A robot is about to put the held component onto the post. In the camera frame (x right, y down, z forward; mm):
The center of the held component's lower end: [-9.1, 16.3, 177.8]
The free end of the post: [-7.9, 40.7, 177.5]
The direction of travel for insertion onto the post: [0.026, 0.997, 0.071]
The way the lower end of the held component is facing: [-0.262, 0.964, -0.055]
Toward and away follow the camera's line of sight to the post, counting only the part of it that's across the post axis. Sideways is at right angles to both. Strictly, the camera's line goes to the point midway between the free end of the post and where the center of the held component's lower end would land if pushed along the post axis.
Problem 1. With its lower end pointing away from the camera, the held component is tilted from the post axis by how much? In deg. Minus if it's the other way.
-6
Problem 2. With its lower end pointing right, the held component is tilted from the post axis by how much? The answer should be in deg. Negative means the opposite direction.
-17
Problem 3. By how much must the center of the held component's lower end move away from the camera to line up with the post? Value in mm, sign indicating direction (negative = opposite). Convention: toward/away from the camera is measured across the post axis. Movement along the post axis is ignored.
-2
